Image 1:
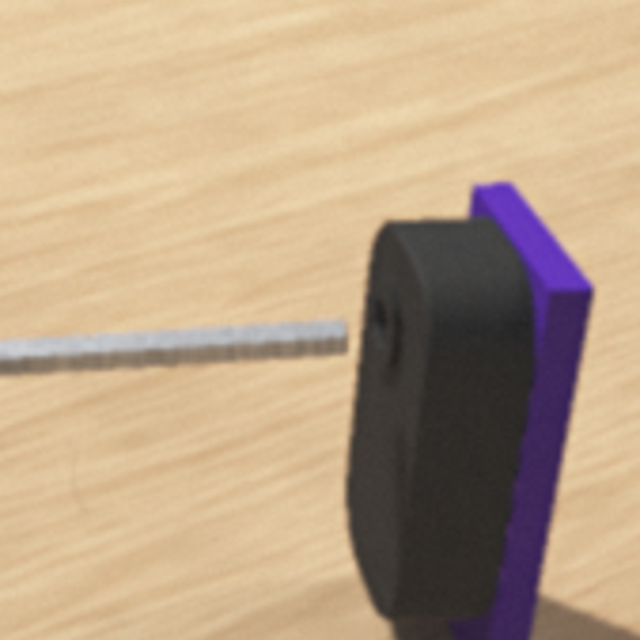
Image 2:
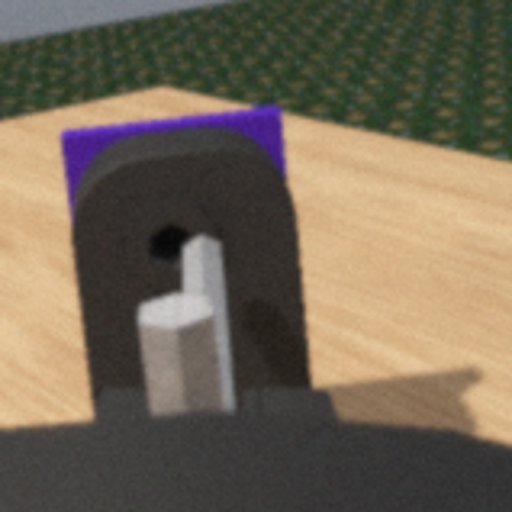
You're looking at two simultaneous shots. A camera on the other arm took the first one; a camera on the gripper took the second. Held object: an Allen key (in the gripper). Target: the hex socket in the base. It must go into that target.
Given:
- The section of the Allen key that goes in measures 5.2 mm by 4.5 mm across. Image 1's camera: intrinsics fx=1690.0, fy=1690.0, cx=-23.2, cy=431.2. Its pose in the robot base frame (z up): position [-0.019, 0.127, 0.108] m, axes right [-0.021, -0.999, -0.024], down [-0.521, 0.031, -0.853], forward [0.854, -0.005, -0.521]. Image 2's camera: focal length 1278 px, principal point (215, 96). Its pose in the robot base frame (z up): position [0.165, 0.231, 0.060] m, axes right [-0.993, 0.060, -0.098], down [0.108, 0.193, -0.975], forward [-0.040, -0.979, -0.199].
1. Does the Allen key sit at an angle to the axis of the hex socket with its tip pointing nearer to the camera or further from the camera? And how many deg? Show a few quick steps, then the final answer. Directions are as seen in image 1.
If it were straight, the Allen key would be seen about 76° from end-on
It's seen about 81° from end-on
Its back end leans 81 - 76 = 5° further from the camera, so its tip points nearer to the camera
Answer: nearer, 5 deg
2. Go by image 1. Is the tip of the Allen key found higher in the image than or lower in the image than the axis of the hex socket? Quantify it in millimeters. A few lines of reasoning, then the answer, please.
Tip at (345, 337), hex socket at (380, 323)
Gap along the axis ≈ 5.2 mm
Pushed straight in, it lands at (387, 335)
Its miss has a component of 12.6 px toward the bottom of the picture
Scale that way ≈ 8.12 px/mm
Offset = 12.6 / 8.12 = 1.6 mm
Answer: lower, 1.6 mm
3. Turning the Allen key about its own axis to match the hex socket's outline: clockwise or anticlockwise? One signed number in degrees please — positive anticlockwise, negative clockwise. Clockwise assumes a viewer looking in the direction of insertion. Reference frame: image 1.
-1
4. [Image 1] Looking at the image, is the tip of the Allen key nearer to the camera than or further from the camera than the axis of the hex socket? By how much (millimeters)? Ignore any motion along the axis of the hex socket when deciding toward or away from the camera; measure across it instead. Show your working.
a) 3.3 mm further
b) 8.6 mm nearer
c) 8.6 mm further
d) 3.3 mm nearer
Image 1: tip at (345, 337), hex socket at (380, 323)
Image 2: tip at (203, 253), hex socket at (171, 246)
Let g be the gap along the axis, d the offset away from image 1's camera, and s the offset downward in image 1
s ≈ 1.6 mm
In image 1 it looks 4.2 mm out along the axis: 0.97 g + 0.25 d = 4.2
In image 2 it looks 3.7 mm across the axis (right is positive): -0.9 d + 0.44 s = 3.7
Solving: g = 5.2 mm, d = -3.3 mm
Answer: d
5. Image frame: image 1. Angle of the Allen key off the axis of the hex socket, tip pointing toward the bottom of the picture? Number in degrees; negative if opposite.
-1
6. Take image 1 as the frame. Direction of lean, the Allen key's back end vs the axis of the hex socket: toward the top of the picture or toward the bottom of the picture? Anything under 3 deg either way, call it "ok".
ok
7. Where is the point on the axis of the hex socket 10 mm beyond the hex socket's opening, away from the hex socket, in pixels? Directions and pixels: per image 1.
(299, 326)
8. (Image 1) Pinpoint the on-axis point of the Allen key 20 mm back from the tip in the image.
(180, 347)
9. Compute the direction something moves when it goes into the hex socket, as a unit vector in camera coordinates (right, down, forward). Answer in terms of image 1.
[1.00, -0.04, 0.02]
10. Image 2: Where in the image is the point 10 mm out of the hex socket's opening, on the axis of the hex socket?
(175, 271)
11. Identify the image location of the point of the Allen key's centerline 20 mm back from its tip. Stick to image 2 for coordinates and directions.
(206, 322)
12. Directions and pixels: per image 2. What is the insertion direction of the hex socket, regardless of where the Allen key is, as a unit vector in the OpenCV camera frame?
[-0.08, -0.19, 0.98]
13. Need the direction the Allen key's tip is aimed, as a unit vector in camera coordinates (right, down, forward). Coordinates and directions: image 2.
[-0.03, -0.25, 0.97]
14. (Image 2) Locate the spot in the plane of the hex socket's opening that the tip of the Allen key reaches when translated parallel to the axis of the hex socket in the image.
(200, 241)
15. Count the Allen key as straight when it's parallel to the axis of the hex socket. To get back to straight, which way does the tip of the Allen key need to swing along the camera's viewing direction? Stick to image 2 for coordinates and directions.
Away from the camera
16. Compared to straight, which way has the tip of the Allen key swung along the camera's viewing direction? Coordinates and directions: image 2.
Toward the camera
